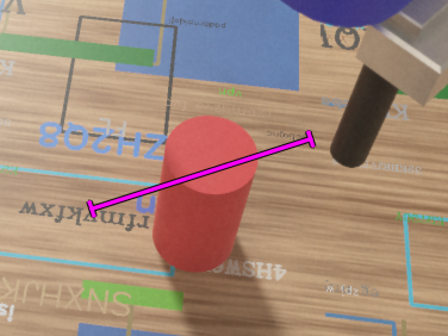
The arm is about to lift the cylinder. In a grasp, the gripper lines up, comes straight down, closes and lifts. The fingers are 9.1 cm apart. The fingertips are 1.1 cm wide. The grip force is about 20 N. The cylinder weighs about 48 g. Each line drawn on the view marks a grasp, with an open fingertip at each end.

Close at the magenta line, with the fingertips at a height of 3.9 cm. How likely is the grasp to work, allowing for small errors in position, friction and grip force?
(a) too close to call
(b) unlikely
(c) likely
c
